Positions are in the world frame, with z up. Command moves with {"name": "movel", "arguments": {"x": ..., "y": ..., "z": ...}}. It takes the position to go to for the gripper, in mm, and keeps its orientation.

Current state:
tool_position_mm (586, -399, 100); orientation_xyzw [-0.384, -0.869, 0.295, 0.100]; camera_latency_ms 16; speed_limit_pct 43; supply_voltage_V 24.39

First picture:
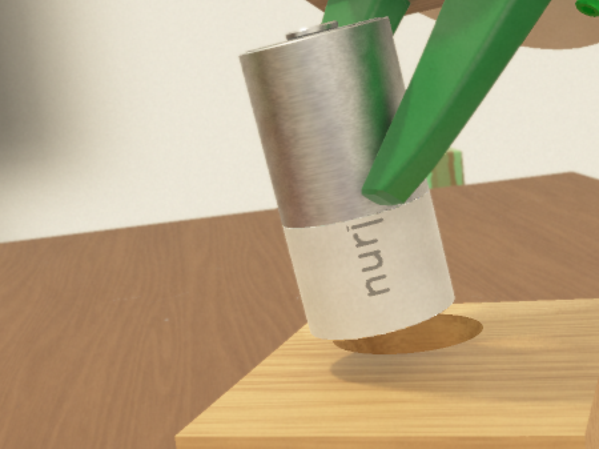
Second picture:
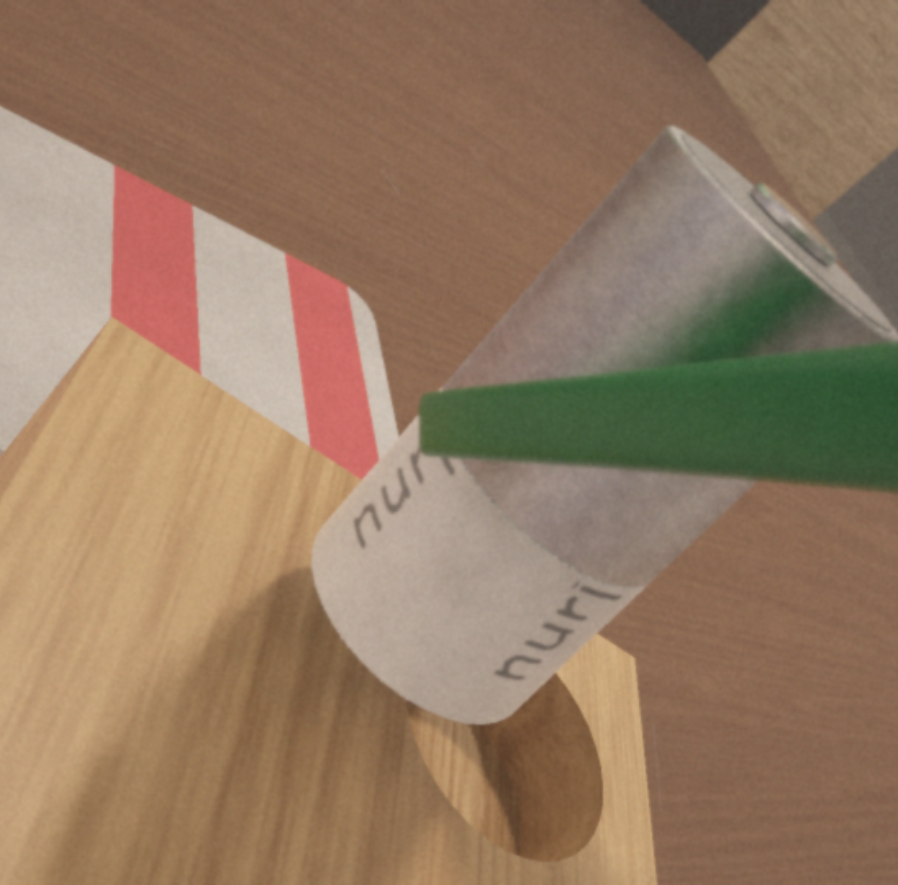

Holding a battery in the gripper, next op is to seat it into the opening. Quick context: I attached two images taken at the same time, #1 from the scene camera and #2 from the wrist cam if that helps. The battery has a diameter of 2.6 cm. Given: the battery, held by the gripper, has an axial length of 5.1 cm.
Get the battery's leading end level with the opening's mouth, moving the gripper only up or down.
{"name": "movel", "arguments": {"x": 586, "y": -399, "z": 92}}

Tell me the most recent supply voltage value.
24.39 V
